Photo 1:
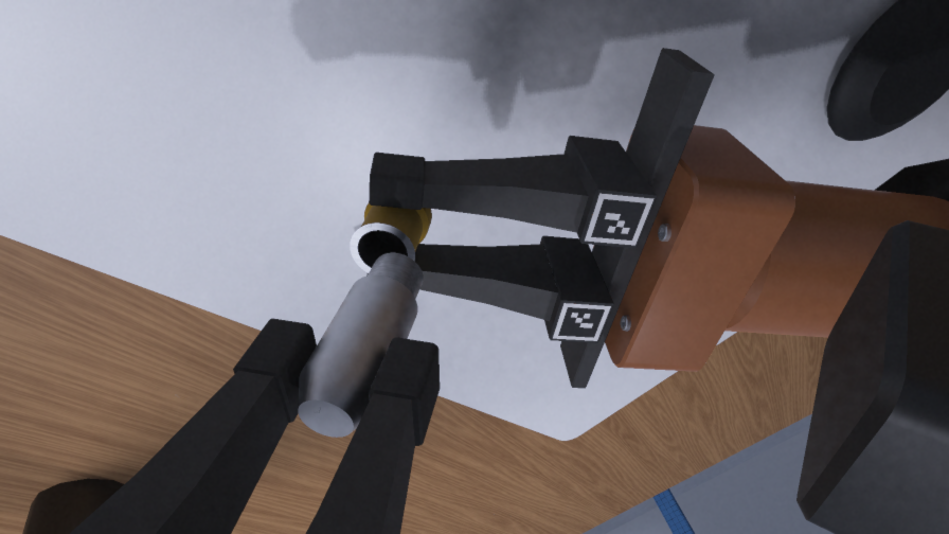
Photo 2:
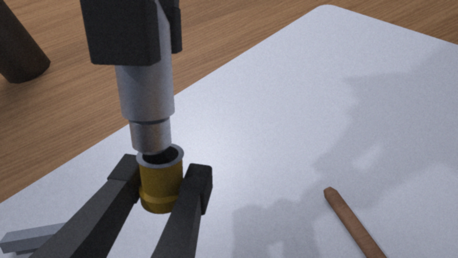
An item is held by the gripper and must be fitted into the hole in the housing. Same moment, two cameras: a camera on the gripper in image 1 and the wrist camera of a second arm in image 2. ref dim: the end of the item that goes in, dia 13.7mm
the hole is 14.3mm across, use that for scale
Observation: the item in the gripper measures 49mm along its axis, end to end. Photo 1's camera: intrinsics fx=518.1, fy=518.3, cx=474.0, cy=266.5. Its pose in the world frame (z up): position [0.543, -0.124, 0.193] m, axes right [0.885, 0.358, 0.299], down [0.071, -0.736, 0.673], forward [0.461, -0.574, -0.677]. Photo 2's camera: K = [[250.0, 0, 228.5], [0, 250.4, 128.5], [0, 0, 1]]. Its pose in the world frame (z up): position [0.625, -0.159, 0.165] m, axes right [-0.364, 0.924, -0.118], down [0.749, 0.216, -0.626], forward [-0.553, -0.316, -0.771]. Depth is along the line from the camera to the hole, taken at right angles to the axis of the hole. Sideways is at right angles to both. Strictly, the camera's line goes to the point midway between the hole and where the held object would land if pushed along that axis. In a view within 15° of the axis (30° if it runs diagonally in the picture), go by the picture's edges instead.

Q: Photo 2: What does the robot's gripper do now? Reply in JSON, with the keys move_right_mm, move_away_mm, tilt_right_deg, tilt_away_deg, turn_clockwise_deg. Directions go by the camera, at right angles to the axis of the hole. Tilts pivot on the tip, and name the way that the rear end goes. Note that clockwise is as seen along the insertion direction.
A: {"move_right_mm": 2.7, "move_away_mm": 6.2, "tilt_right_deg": 0, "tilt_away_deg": -5, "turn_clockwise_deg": 0}
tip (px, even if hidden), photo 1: (400, 269)
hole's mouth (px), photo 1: (382, 251)
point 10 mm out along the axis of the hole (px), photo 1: (373, 272)
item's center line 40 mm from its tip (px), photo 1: (343, 383)
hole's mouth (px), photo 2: (160, 154)
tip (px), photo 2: (152, 148)
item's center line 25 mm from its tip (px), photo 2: (145, 80)
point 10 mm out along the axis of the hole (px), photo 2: (158, 132)
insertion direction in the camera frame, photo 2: [-0.05, 0.89, 0.46]
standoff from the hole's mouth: 7 mm
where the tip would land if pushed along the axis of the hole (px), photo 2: (154, 164)
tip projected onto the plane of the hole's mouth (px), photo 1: (406, 254)
